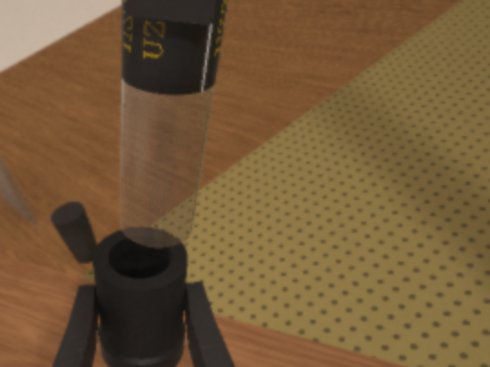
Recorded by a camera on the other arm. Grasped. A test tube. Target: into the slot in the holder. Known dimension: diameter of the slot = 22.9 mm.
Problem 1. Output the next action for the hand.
Swing the test tube's rear end 3 degrees left, pivoting on its tip. Move the test tube 0.0054 m left and 0.0130 m farther from the camera. Then guide it straight in.
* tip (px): [156, 226]
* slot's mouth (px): [139, 256]
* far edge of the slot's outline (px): [140, 236]
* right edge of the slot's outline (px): [171, 256]
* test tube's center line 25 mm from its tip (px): [162, 148]
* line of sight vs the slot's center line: 48 degrees
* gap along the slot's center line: 0.0232 m
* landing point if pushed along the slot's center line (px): [155, 281]
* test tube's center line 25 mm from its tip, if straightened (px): [157, 149]
